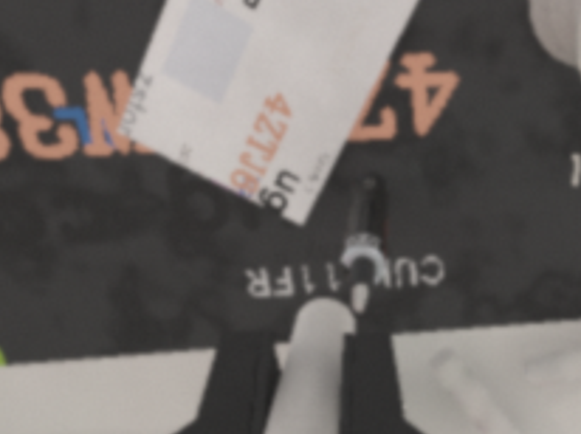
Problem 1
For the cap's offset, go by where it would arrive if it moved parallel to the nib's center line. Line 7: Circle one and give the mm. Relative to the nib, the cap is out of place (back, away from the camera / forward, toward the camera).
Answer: Forward, toward the camera, 5 mm
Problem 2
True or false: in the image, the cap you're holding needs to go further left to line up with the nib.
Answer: False
